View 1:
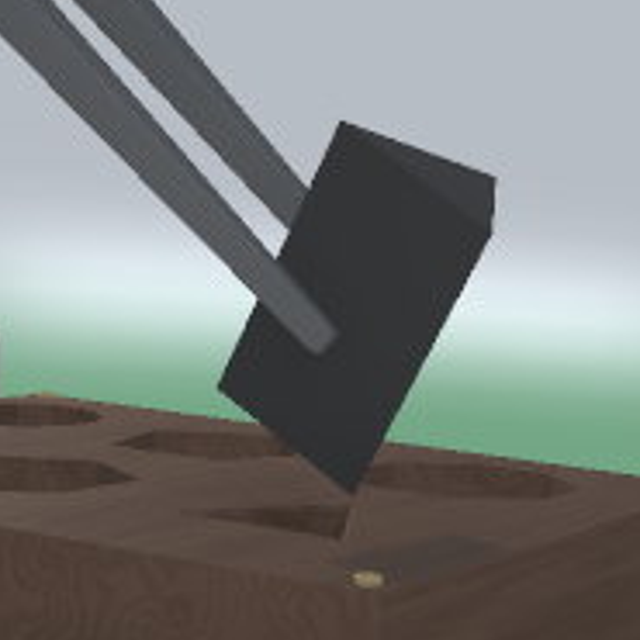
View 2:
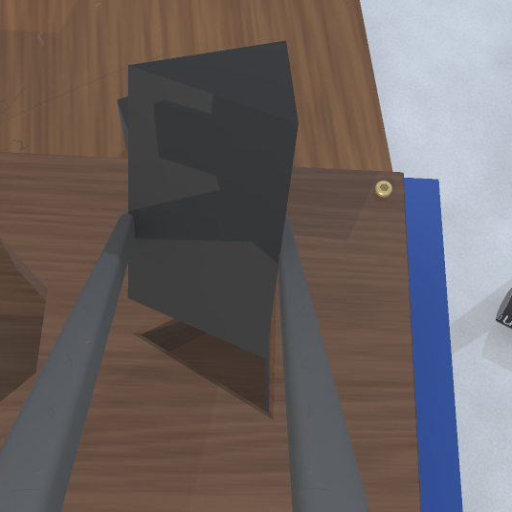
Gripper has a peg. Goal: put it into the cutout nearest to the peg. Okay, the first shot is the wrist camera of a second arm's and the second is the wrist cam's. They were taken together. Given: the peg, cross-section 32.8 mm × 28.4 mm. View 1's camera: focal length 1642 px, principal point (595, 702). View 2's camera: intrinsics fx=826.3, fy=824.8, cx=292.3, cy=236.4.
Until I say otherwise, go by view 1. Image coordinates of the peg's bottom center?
(313, 435)
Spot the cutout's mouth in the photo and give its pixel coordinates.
(291, 517)
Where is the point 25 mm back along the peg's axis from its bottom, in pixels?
(372, 318)
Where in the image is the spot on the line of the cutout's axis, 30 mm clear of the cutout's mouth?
(295, 351)
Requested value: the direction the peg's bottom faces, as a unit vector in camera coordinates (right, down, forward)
[-0.49, 0.74, 0.46]
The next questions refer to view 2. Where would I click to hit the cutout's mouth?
(227, 336)
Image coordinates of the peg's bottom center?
(218, 302)
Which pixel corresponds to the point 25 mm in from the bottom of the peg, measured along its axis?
(226, 205)
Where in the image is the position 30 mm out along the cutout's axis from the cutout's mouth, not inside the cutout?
(230, 290)
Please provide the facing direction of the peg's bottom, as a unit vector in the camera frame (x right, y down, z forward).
[-0.12, 0.80, 0.59]
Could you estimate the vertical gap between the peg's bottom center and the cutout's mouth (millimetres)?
15.3
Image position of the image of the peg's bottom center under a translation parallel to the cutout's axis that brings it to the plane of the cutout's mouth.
(217, 324)
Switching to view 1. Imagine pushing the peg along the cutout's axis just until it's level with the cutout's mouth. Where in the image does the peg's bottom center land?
(311, 518)
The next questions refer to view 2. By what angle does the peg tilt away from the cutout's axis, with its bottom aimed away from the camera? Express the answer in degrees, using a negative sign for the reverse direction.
-29
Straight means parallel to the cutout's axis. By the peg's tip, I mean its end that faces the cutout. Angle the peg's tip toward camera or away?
away
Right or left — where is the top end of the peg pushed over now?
It is pushed over to the right.
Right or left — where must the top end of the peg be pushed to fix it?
It must be pushed to the left.
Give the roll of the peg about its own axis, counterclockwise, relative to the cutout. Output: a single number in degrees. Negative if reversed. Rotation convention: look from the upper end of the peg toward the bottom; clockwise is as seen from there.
1
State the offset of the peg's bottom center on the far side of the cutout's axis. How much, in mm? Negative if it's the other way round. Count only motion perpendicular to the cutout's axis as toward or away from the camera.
2.7
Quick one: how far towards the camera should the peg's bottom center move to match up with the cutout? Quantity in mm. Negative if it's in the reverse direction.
2.7
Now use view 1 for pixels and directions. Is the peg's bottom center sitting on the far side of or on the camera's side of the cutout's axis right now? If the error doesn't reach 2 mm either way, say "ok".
ok
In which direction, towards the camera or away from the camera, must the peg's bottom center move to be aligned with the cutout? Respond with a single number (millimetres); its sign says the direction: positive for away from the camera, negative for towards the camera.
-0.4
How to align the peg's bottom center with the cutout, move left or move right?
Left
